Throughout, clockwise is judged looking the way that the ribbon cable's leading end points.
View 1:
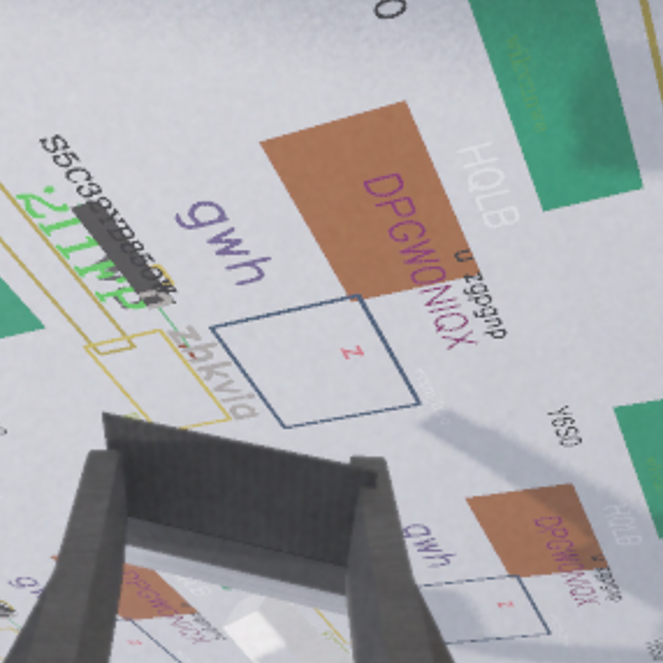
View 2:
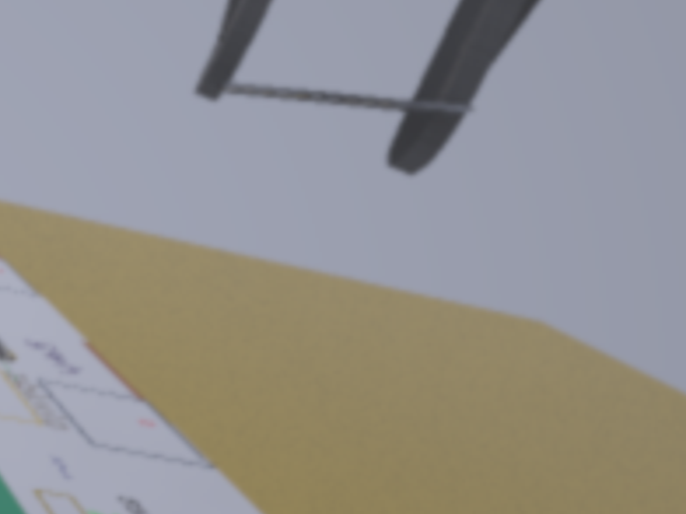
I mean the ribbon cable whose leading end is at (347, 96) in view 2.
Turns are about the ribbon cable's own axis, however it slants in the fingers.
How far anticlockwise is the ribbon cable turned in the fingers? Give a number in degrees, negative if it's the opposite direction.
-15

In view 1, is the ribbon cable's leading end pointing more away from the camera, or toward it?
away
